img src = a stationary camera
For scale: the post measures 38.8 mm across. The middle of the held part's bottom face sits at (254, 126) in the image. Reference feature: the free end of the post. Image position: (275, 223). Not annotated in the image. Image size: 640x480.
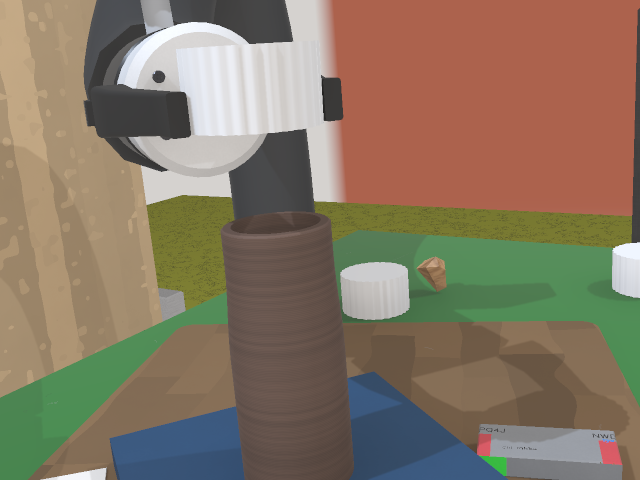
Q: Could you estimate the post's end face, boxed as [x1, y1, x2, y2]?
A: [222, 211, 328, 236]
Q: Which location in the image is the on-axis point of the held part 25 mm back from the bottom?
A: (248, 46)
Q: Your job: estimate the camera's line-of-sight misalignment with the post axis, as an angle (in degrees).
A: 78 deg
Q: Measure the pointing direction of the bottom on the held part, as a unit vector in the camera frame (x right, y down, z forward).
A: [0.06, 0.96, 0.26]
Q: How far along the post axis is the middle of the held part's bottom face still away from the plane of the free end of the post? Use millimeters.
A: 34.8 mm
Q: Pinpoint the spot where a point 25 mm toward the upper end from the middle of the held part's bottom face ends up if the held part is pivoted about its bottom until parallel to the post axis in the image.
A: (246, 47)
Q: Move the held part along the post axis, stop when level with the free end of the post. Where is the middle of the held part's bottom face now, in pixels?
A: (265, 231)
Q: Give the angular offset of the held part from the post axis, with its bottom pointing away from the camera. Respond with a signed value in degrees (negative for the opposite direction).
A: 1
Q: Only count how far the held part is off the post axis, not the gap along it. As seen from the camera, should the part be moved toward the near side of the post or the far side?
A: far
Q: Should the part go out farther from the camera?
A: Yes
